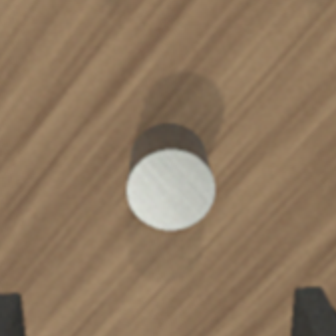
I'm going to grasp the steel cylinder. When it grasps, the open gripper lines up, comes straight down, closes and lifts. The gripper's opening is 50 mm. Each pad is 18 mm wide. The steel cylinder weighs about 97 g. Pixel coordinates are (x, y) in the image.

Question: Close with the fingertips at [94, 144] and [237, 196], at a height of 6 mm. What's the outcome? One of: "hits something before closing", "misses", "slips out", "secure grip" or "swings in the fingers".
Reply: secure grip
